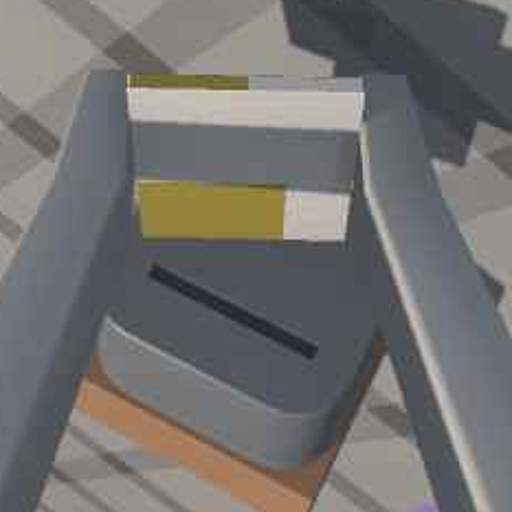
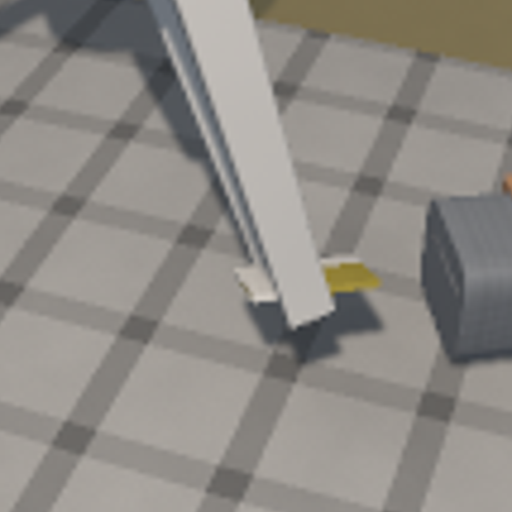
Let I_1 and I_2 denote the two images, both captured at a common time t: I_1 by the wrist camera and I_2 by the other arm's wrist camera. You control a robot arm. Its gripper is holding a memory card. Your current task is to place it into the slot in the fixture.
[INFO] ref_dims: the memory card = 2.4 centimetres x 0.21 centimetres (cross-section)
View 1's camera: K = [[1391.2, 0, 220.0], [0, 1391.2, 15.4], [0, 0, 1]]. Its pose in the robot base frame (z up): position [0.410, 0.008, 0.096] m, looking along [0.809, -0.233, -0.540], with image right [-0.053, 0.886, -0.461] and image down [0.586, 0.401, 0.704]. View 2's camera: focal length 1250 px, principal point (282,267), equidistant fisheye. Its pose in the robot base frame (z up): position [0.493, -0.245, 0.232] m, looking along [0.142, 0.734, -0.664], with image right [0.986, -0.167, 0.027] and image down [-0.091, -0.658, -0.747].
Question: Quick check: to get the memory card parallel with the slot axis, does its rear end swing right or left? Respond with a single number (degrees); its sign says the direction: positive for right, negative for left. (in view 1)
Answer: +3.3

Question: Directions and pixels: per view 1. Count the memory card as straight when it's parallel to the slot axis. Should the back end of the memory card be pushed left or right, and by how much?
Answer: Right, 3.3°

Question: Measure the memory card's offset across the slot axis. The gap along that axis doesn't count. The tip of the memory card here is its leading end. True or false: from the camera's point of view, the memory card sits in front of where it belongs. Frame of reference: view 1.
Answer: False

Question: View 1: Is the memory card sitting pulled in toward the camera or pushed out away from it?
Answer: Pushed out away from the camera, 1.1 mm.

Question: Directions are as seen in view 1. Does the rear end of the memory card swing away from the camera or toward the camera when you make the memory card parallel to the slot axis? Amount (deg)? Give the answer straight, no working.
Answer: 0.0°

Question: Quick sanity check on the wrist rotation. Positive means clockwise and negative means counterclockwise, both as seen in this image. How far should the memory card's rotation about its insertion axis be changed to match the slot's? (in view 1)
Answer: 26.0°

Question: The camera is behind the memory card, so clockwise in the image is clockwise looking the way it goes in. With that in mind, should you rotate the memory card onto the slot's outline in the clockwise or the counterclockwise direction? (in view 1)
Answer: Rotate it in the clockwise direction.
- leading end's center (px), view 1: (243,231)
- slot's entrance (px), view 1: (232,310)
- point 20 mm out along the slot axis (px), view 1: (242,240)
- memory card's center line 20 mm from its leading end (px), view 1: (244,144)
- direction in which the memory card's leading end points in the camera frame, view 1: [0.00, 0.59, 0.81]
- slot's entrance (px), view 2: (444,259)
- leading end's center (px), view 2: (367,270)
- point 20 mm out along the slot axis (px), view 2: (368,266)
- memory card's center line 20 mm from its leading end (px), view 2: (290,279)
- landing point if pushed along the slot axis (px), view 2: (444,263)
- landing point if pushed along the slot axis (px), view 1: (233,302)
